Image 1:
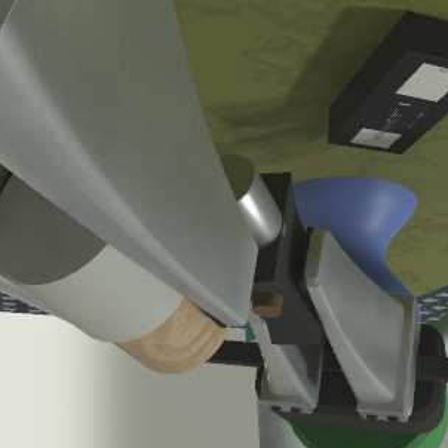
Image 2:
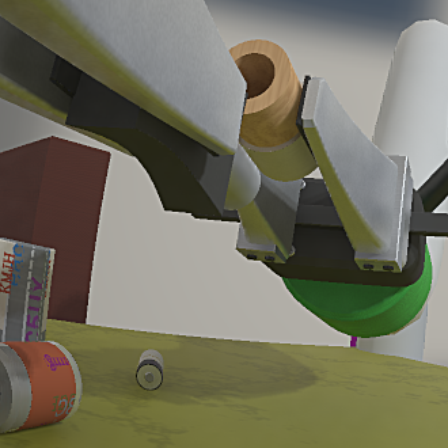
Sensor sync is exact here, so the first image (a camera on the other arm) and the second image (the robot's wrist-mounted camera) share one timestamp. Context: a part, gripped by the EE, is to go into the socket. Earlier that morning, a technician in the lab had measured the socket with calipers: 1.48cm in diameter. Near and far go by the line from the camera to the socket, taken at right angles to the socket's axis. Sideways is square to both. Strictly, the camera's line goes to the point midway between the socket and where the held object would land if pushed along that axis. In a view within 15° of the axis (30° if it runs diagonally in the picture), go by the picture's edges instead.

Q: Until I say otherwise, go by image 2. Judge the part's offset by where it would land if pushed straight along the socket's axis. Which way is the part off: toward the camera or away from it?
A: Toward the camera, 26.1 mm.

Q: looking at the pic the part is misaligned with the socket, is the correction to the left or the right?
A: to the right

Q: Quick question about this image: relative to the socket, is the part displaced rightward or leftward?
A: It's displaced leftward.
